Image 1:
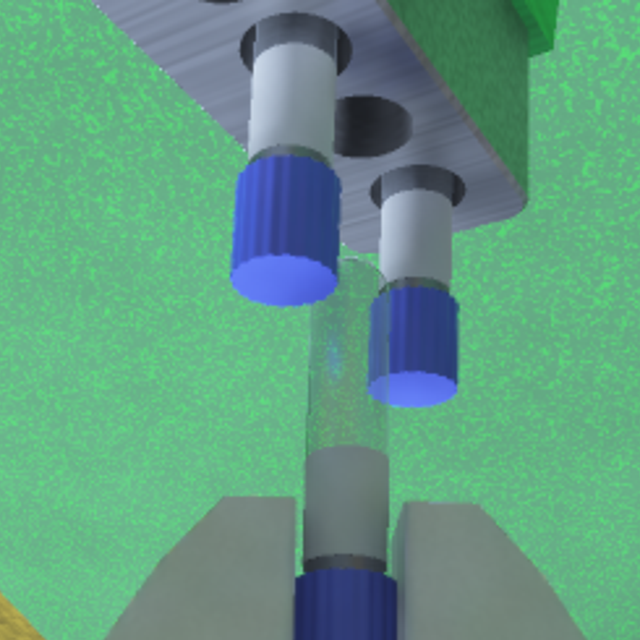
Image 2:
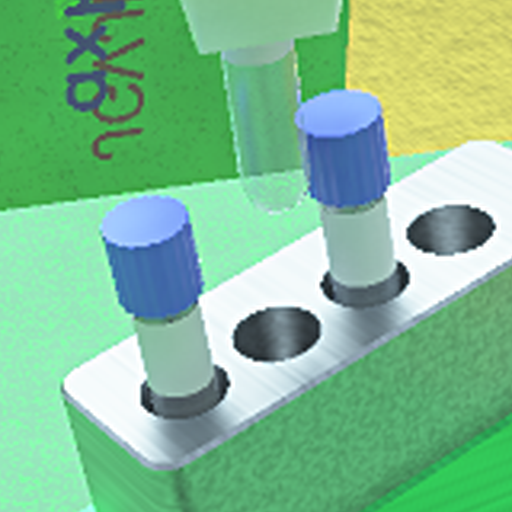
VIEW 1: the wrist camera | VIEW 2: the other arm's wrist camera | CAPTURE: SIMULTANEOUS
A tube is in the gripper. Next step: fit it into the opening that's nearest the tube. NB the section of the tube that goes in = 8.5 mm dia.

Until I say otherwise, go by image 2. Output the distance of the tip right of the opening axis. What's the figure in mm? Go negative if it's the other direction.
3.4

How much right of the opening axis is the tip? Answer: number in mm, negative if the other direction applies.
3.4

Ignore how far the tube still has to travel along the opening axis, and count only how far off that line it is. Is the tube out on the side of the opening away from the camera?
Yes

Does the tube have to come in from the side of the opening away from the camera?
Yes

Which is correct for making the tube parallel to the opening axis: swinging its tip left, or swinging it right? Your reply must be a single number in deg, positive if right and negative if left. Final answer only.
2
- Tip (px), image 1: (350, 263)
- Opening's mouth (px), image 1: (361, 128)
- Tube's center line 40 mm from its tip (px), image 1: (344, 625)
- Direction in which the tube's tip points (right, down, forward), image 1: [0.04, -0.97, 0.25]
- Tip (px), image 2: (279, 205)
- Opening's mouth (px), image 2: (276, 333)
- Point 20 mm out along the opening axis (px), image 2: (251, 205)
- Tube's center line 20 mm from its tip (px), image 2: (259, 66)
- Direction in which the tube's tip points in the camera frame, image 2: [0.20, 0.81, 0.54]
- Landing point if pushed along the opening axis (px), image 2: (302, 324)
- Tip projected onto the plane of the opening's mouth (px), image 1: (356, 108)
